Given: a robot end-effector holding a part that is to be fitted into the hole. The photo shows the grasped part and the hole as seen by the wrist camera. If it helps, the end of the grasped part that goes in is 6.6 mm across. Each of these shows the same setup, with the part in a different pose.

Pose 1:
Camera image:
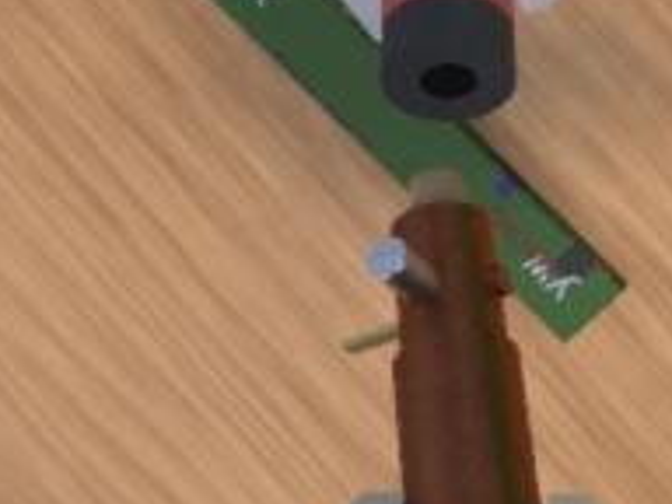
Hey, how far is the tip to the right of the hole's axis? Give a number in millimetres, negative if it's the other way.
-1.7
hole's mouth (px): (448, 81)
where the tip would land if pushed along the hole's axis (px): (435, 74)

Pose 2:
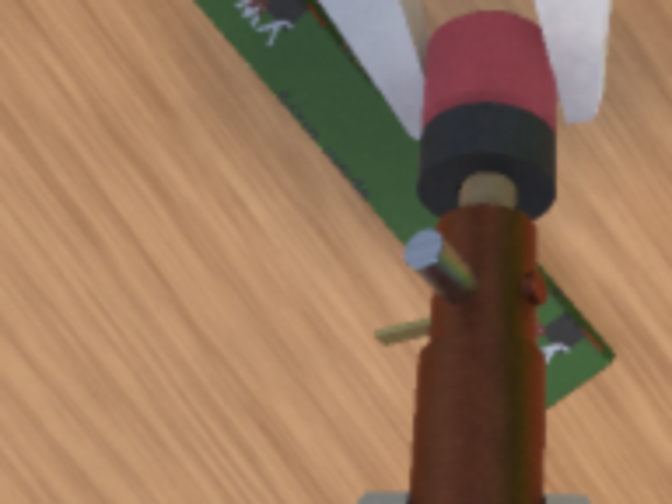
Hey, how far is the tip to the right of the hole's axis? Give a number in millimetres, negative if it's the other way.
0.2
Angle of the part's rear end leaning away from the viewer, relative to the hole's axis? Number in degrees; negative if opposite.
-2
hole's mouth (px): (486, 192)
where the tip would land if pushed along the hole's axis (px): (489, 175)

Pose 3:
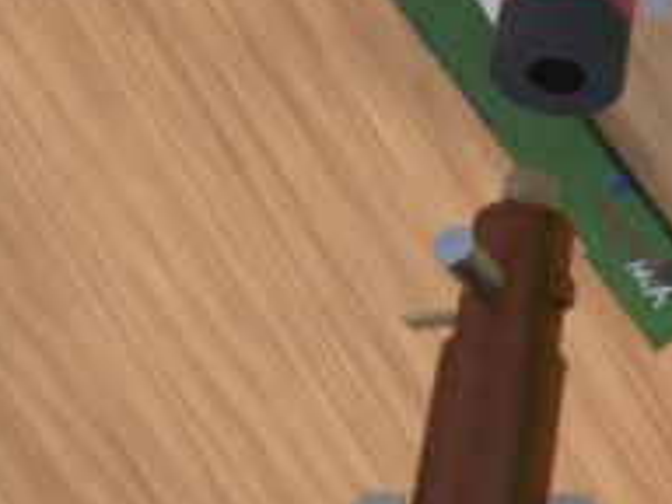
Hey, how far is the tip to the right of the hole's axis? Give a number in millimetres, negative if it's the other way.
-1.0
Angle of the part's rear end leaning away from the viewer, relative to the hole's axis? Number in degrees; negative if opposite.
0
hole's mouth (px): (556, 76)
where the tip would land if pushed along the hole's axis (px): (548, 79)

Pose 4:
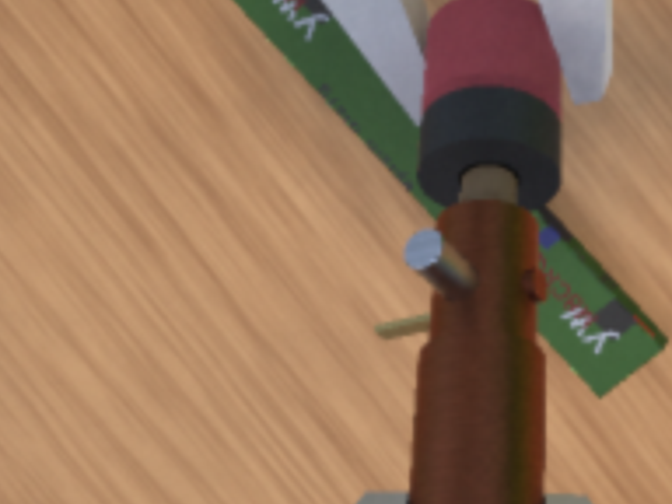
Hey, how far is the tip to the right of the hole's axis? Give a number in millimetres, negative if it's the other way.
0.0
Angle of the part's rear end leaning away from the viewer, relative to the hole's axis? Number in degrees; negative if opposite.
0
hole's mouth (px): (489, 179)
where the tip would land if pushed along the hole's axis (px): (489, 179)

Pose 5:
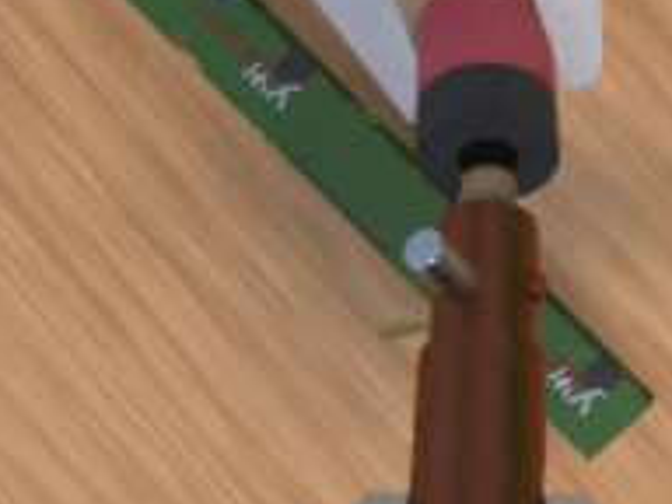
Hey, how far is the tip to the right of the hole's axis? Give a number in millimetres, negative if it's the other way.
0.1
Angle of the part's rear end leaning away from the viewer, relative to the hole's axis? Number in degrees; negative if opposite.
5
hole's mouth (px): (487, 158)
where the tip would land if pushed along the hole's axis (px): (489, 170)
